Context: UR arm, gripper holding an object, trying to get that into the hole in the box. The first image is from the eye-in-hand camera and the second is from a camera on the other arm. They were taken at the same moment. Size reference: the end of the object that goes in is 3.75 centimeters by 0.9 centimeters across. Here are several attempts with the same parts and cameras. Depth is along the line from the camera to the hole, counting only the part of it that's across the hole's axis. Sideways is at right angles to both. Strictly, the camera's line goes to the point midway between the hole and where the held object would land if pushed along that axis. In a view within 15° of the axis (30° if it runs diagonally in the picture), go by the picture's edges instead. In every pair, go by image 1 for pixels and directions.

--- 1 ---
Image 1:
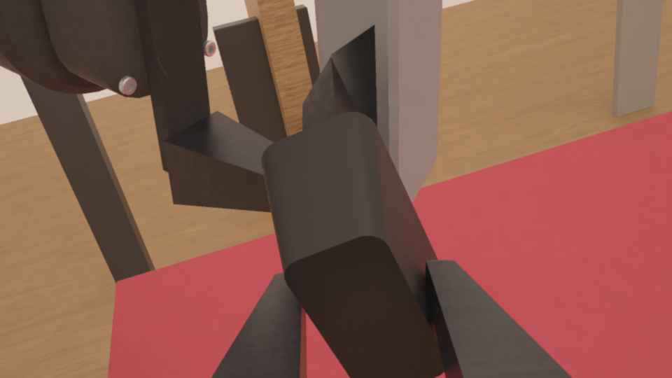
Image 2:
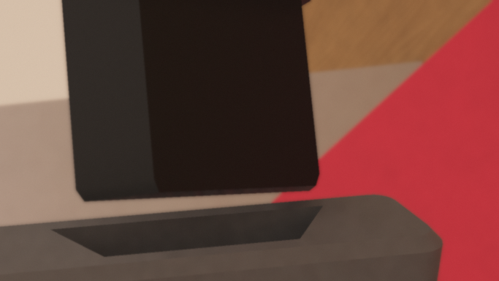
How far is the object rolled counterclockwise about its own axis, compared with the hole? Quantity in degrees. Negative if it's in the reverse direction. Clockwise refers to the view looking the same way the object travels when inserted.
21
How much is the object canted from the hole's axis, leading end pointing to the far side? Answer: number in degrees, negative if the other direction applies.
17
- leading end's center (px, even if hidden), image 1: (348, 140)
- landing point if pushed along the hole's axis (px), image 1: (357, 129)
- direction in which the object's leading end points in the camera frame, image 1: [-0.04, -0.55, 0.84]

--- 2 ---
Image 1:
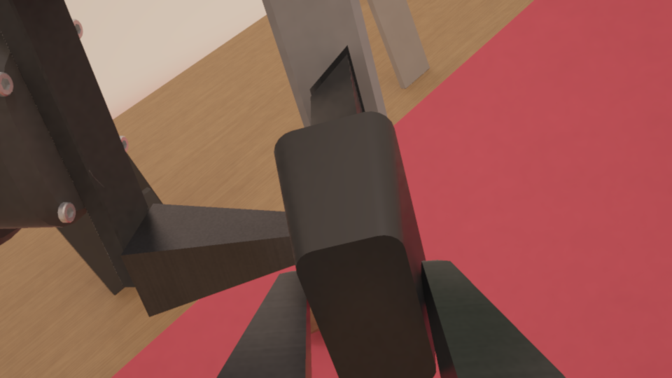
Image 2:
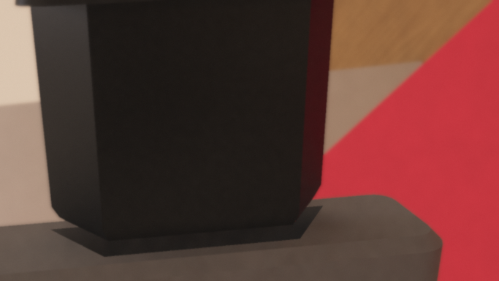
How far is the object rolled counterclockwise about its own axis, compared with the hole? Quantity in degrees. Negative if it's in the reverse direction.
0
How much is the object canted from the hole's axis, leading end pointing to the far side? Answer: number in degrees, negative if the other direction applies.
0
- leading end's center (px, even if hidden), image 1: (347, 140)
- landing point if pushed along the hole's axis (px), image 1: (347, 136)
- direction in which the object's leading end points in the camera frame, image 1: [-0.04, -0.55, 0.84]

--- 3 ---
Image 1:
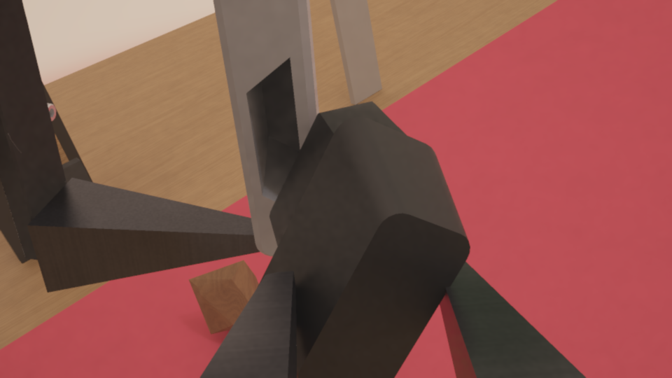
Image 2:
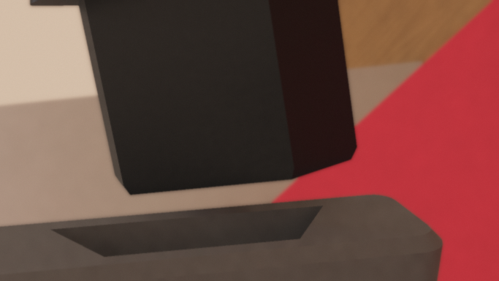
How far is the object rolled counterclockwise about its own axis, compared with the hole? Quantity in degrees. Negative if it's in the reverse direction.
-32
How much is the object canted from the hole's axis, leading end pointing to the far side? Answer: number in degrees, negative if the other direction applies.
9
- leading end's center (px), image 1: (311, 170)
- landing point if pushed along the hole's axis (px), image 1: (311, 160)
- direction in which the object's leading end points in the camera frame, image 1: [-0.22, -0.40, 0.89]

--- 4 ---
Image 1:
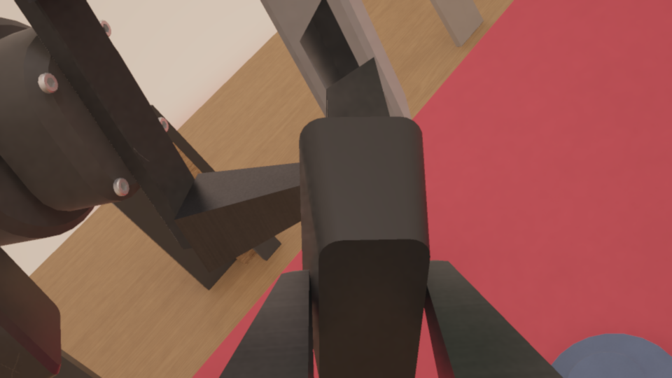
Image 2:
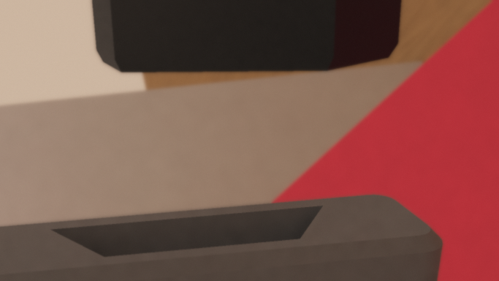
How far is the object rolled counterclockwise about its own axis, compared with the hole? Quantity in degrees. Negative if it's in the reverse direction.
-26
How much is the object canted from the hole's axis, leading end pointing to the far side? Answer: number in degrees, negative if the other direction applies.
2
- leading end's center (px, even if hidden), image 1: (347, 140)
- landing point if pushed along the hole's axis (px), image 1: (343, 93)
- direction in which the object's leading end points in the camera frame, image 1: [-0.04, -0.55, 0.84]

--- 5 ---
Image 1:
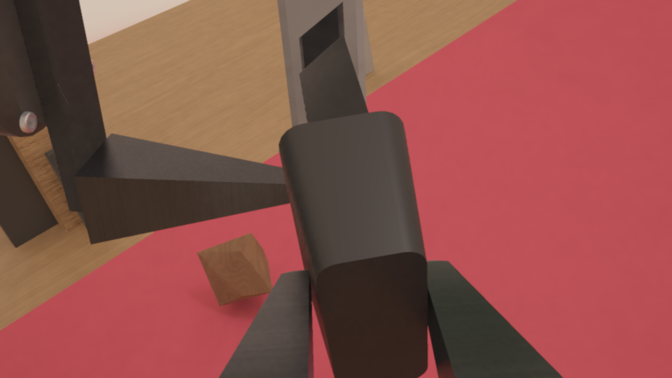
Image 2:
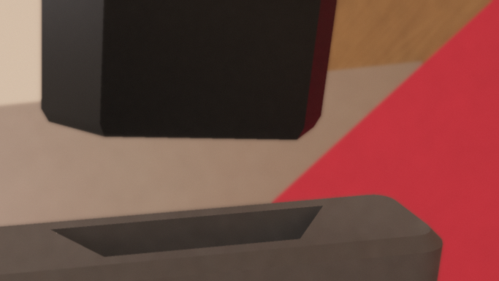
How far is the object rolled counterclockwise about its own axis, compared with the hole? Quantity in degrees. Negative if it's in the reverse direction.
3
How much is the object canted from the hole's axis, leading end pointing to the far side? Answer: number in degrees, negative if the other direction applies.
-6
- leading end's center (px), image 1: (329, 120)
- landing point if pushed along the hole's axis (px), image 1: (326, 90)
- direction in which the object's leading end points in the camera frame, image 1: [-0.13, -0.64, 0.76]
